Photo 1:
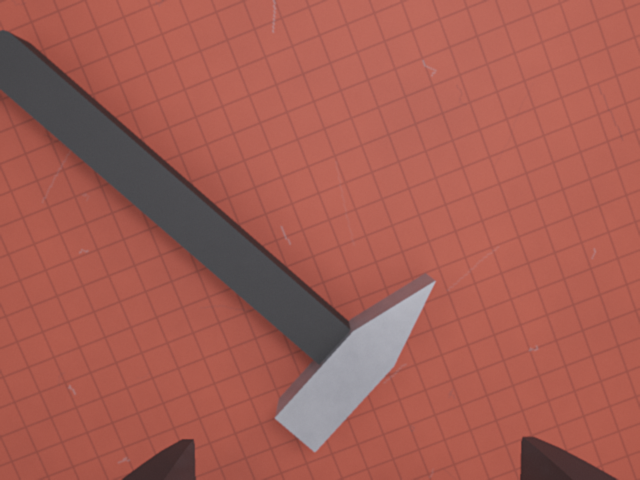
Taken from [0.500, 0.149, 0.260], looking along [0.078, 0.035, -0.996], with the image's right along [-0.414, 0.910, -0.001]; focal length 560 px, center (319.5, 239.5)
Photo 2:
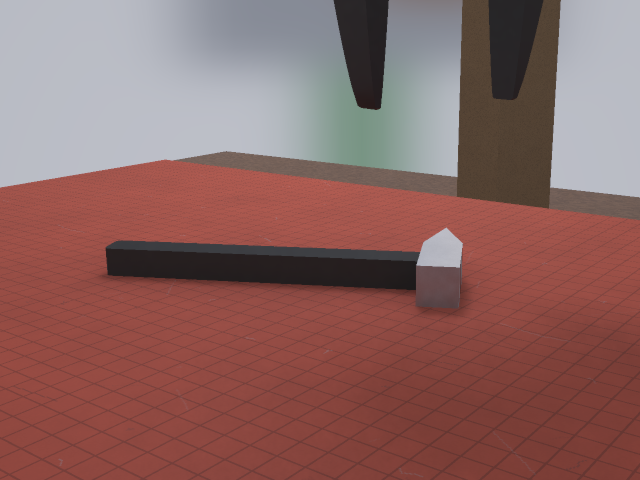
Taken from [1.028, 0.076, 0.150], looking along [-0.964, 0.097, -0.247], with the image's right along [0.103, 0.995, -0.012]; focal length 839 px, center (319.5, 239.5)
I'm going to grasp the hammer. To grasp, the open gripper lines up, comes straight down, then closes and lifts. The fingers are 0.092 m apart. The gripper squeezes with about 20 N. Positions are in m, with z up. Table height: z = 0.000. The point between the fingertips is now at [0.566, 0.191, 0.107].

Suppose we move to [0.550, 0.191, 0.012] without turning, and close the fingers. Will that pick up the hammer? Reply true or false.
false
